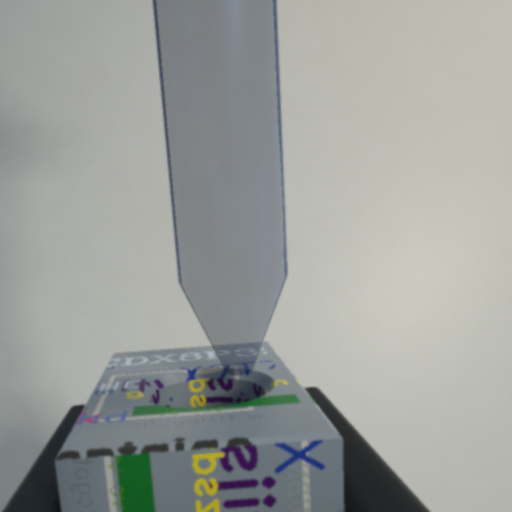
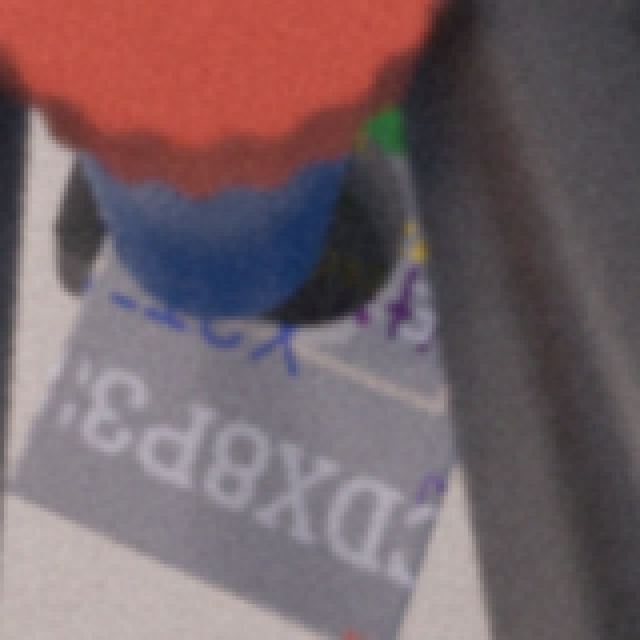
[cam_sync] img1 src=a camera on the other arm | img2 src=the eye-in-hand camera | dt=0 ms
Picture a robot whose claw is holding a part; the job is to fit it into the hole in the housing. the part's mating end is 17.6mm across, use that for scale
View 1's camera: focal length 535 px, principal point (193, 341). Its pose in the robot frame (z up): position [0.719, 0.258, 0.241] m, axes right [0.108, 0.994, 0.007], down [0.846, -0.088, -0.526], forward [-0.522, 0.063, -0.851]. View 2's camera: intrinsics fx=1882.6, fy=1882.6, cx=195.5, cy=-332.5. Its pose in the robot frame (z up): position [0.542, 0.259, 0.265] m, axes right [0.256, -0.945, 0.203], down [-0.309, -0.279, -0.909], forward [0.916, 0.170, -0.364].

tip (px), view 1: (238, 371)
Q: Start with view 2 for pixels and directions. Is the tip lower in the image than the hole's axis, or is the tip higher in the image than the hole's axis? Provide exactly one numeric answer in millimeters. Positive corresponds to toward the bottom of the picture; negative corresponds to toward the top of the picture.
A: 2.0
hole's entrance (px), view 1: (206, 385)
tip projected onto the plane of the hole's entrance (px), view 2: (220, 238)
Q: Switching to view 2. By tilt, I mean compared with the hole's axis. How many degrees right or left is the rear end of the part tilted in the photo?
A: 2° right.
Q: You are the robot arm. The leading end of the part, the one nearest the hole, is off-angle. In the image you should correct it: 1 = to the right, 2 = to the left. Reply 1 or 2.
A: 1
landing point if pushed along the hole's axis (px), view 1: (239, 375)
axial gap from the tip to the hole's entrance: 0.7 mm
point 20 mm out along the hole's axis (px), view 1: (197, 260)
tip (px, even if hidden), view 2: (220, 237)
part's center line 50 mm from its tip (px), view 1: (217, 44)
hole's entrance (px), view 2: (300, 213)
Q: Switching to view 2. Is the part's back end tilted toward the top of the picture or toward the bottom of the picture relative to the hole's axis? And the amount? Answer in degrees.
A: up, 2°
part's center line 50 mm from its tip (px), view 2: (213, 109)
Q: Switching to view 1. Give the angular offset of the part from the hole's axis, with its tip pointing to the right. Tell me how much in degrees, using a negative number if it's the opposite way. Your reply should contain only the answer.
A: 1
